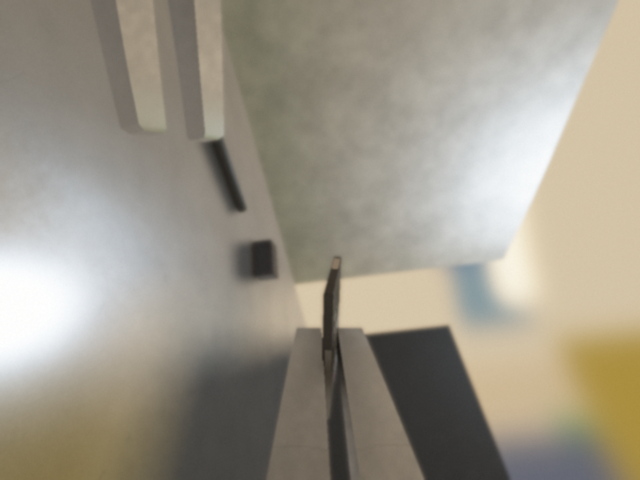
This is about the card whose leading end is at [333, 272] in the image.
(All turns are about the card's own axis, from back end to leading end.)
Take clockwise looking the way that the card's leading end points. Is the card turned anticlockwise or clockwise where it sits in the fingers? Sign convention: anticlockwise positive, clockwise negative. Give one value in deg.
9.3
